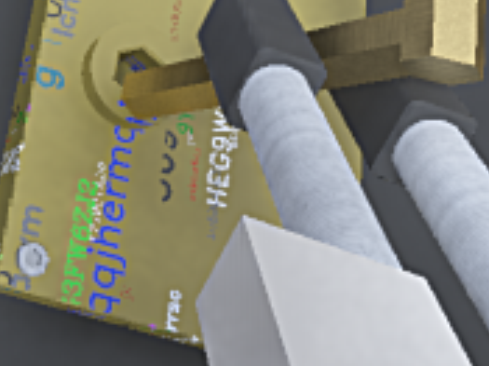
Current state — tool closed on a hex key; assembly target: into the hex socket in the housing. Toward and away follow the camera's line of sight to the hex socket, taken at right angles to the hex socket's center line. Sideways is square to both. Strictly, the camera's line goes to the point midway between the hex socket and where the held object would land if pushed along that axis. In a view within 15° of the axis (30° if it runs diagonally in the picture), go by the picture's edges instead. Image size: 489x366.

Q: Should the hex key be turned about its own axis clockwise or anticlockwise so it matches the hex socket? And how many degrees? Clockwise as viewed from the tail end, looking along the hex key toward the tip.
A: Anticlockwise, 3.3°

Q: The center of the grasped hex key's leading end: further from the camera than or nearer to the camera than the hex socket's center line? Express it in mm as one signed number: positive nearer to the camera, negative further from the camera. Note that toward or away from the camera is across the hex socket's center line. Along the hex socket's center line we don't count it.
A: 3.0

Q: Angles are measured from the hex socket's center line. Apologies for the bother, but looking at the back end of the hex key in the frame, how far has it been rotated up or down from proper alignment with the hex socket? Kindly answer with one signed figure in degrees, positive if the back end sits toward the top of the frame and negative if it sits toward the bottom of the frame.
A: -9.8°

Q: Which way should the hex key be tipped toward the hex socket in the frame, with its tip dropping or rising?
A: dropping

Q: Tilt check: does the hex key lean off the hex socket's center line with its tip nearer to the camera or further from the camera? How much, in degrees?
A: Nearer, 9.4°

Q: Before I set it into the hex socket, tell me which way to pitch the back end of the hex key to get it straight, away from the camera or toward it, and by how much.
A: Toward the camera by 9.4°

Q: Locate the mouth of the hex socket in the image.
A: [140, 72]

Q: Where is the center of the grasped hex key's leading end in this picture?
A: [139, 95]

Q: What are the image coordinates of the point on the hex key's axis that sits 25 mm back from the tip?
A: [225, 78]

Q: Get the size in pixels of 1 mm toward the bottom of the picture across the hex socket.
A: 5.5

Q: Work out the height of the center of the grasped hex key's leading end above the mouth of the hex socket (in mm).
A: 1.0 mm

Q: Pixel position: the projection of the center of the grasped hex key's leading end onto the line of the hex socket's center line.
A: [141, 71]

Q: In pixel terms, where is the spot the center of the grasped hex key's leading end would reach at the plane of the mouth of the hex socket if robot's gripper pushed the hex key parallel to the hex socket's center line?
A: [137, 96]

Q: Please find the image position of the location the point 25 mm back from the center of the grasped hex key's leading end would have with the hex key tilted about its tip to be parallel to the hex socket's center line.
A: [194, 65]

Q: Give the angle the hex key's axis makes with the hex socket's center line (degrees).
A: 13.5°
